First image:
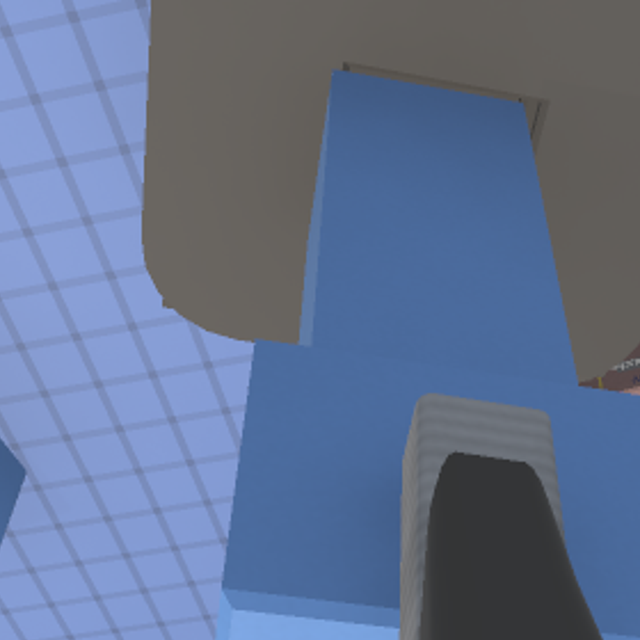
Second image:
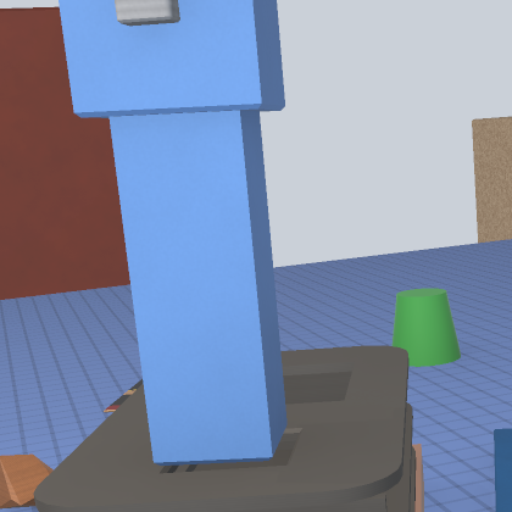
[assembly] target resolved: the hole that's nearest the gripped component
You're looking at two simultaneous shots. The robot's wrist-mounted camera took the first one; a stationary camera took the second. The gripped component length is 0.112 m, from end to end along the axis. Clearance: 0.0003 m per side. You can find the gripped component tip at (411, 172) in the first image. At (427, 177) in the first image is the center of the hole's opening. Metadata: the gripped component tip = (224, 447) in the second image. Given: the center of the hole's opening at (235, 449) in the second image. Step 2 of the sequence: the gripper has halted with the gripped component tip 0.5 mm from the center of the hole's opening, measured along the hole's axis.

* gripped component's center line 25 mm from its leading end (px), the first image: (414, 257)
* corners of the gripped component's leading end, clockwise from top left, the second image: (184, 434), (282, 430), (268, 460), (160, 465)
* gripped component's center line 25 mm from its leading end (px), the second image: (213, 346)
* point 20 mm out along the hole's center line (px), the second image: (224, 369)
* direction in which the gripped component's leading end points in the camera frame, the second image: [0.05, 0.96, 0.29]
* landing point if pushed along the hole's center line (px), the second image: (224, 449)
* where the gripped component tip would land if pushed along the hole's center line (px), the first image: (411, 170)
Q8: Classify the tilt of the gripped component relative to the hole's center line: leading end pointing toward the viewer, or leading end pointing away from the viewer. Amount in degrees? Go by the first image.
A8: 0°
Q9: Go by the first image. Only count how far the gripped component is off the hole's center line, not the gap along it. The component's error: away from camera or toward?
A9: Toward the camera.
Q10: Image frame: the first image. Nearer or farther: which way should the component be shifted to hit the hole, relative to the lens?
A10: Farther
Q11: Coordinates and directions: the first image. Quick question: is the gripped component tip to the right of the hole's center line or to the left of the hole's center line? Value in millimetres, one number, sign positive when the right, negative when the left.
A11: -2.5
